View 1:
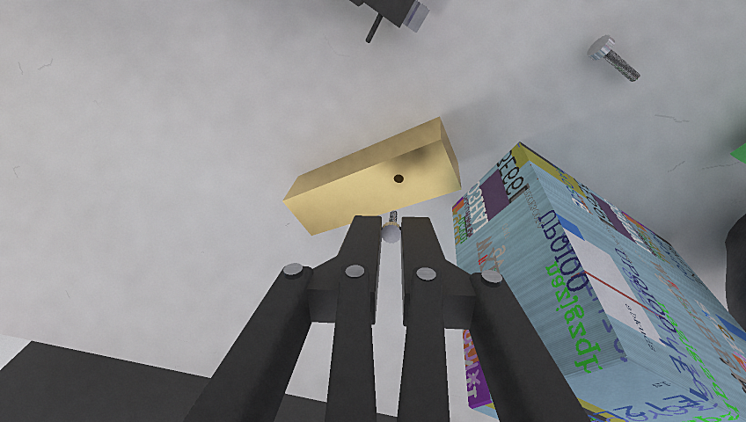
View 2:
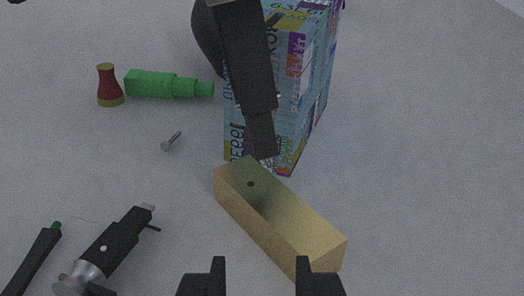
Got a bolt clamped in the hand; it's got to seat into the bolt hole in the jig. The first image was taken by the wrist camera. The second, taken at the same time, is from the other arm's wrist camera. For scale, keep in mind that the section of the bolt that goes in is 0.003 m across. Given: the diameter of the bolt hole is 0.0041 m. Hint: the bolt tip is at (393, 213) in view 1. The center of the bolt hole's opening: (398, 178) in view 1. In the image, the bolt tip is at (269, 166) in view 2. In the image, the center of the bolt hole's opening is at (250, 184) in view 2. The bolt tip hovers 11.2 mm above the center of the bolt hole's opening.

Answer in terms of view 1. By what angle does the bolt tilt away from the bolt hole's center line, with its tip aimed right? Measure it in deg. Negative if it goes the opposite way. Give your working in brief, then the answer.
Tip at (393, 213)
10 mm back along its center line: (392, 223)
If it were straight, that would be at (391, 230)
The difference has a component of 0.2 px right
At about 2.7 px/mm, that's 0.2 / 2.7 = 0.1 mm
Its back end leans asin(0.1 / 10) = 1° that way, so its tip points left
Answer: -1
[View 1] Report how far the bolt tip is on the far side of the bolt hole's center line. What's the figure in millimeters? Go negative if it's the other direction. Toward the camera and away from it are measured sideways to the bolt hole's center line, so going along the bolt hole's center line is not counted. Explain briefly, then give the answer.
View 1: tip at (393, 213), bolt hole at (398, 178)
View 2: tip at (269, 166), bolt hole at (250, 184)
Let g be the gap along the axis, d the offset away from view 1's camera, and s the offset to the right in view 1
s ≈ 0.2 mm
In view 1 it looks 13.9 mm out along the axis: 0.55 g + 0.83 d = 13.9
In view 2 it looks 9.2 mm out along the axis: 0.76 g + 0.06 d + 0.65 s = 9.2
Solving: g = 11.2 mm, d = 9.3 mm
Answer: 9.3
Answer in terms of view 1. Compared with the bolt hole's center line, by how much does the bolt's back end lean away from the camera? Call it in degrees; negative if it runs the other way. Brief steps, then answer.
Tip at (393, 213)
10 mm back along its center line: (392, 223)
If it were straight, that would be at (391, 230)
The difference has a component of 6.2 px towards the camera
At about 1.98 px/mm, that's 6.2 / 1.98 = 3.1 mm
Its back end leans asin(3.1 / 10) = 18° that way, so its tip points away from the camera
Answer: -18
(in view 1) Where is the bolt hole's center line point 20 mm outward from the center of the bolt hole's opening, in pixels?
(394, 209)
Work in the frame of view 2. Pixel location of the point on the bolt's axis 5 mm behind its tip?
(267, 159)
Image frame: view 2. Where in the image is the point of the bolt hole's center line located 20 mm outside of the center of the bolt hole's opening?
(252, 153)
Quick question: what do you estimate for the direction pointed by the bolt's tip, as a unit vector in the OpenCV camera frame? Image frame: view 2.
[0.27, 0.77, 0.58]
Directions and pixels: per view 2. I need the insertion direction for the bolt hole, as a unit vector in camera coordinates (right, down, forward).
[-0.05, 0.81, 0.59]
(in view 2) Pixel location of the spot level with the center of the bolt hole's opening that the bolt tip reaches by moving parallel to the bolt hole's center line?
(268, 183)
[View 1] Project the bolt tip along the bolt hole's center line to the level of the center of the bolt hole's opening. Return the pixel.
(396, 196)
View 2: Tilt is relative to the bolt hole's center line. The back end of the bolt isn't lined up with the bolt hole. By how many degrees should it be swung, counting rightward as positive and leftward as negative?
+18°
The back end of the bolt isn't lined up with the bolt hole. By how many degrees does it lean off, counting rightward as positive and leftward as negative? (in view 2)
-18°
